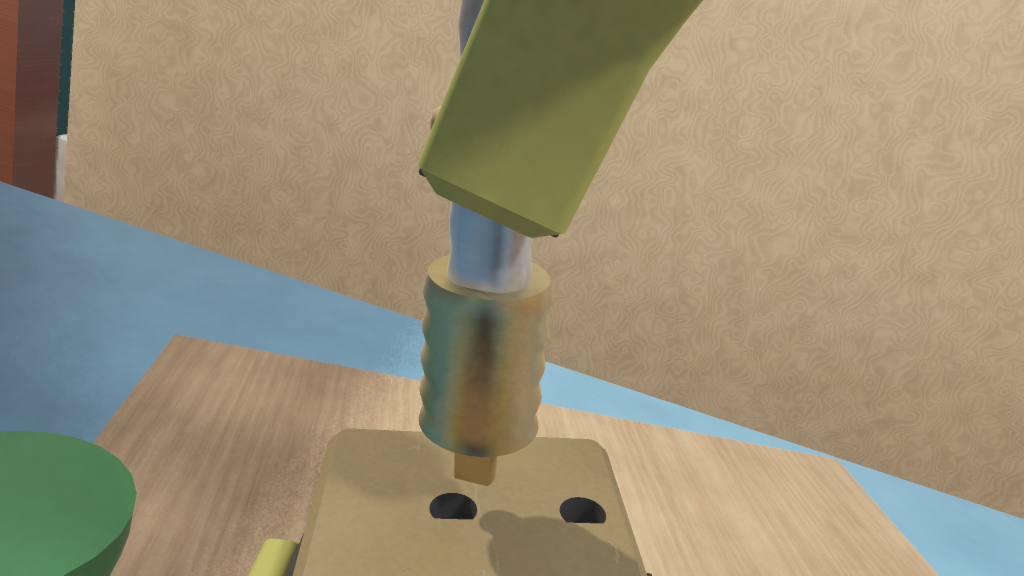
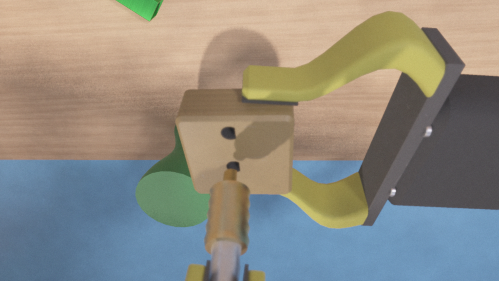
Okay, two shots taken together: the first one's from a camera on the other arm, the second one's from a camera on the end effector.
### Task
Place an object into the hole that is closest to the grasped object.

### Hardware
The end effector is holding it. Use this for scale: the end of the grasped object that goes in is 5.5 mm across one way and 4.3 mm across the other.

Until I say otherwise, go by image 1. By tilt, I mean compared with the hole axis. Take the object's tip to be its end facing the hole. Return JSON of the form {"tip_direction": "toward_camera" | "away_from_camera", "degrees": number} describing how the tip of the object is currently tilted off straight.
{"tip_direction": "away_from_camera", "degrees": 2}

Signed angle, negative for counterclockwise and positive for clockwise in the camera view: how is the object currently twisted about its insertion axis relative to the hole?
19°

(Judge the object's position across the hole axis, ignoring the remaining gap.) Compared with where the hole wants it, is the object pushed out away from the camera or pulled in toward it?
Pushed out

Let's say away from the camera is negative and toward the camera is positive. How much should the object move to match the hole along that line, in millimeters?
+0.7 mm

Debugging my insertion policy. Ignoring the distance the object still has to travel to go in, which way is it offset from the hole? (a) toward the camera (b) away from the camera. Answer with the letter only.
b

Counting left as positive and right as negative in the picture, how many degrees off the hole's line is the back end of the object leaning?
2°

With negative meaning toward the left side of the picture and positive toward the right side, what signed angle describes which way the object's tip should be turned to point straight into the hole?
-2°

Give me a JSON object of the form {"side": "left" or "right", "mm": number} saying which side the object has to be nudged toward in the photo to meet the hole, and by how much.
{"side": "left", "mm": 2.3}
